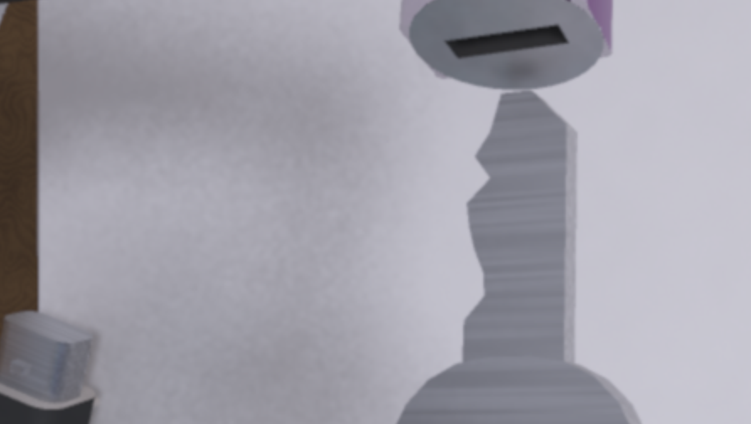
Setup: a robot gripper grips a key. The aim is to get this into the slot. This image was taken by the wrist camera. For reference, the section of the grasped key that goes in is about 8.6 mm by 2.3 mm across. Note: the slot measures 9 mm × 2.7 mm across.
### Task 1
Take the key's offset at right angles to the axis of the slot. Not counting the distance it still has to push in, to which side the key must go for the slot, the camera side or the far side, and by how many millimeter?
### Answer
To the camera side, 6 mm.
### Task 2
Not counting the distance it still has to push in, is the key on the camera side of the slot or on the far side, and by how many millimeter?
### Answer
On the far side, 6 mm.
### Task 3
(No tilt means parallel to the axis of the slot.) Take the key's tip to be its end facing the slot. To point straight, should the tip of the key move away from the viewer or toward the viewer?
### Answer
away
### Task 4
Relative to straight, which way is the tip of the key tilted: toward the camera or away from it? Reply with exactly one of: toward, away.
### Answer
toward
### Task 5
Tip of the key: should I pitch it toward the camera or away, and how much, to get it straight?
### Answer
Away, 12°
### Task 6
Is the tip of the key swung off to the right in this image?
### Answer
No.
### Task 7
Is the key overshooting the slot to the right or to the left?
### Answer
right
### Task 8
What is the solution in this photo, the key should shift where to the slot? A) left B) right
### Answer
A
